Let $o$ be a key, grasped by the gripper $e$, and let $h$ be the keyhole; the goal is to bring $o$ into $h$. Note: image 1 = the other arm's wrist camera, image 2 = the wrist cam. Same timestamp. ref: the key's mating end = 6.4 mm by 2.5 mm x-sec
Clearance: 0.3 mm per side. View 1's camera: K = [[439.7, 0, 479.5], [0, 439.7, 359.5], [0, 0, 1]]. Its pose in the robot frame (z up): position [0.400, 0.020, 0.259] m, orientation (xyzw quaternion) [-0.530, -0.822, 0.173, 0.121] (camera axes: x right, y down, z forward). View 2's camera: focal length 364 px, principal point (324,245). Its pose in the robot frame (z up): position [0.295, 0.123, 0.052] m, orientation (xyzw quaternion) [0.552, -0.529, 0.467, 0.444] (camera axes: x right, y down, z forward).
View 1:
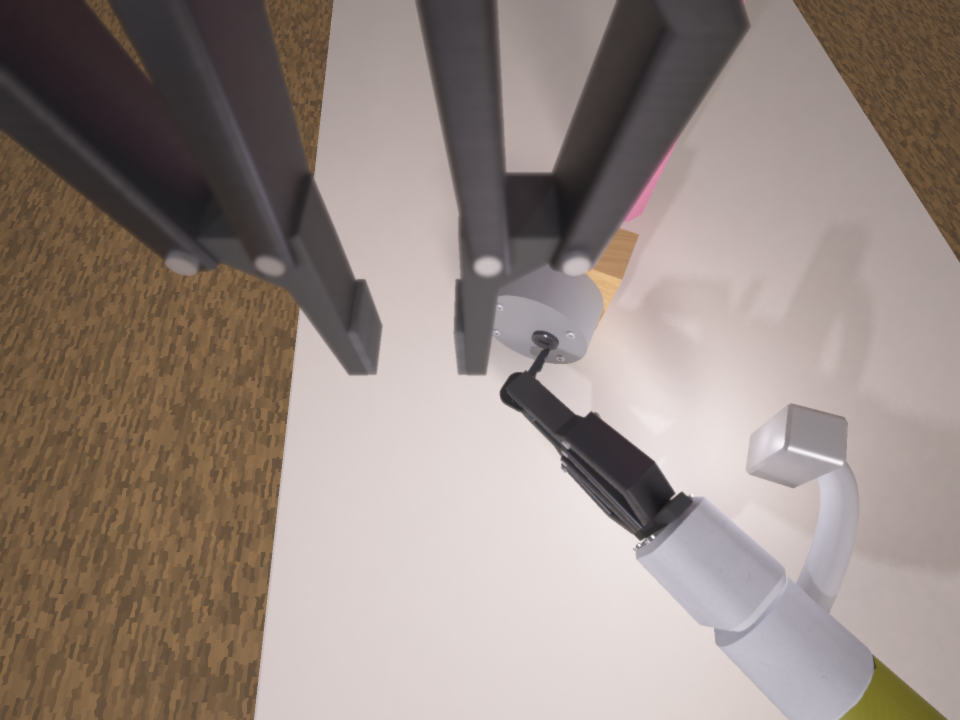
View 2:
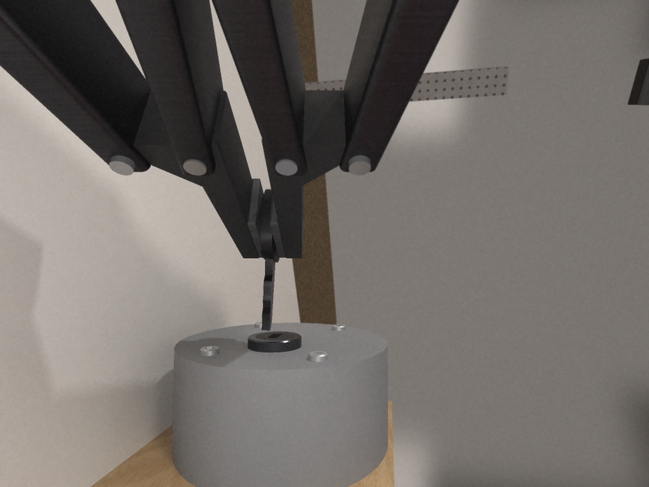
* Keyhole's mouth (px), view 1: (544,342)
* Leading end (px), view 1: (548,349)
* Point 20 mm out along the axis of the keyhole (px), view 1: (532,369)
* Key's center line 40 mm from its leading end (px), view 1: (515,401)
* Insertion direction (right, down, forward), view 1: [0.41, -0.83, 0.38]
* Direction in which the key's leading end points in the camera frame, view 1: [0.54, -0.76, 0.36]
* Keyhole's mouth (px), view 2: (274,336)
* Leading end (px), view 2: (266,330)
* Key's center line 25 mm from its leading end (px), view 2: (270,251)
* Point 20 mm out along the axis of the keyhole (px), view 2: (275,273)
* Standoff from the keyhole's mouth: 2 mm
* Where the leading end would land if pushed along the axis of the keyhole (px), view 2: (265,338)
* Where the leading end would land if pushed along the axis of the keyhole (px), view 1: (549,346)
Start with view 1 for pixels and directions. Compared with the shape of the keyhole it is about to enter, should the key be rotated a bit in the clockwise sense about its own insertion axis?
Yes
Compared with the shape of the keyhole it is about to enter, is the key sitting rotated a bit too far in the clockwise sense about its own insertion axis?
No
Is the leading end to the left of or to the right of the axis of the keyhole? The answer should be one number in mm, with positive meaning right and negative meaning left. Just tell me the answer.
4
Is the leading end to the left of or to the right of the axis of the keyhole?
Right
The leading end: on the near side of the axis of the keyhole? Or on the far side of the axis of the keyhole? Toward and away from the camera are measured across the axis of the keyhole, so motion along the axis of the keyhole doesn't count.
Far side
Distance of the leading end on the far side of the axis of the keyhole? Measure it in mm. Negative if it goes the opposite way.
1
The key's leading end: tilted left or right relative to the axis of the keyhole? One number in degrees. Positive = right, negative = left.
9
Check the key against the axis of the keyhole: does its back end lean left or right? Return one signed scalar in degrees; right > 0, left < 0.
-9
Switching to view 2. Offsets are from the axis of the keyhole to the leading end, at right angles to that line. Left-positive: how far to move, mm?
-3 mm
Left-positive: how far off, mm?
3 mm
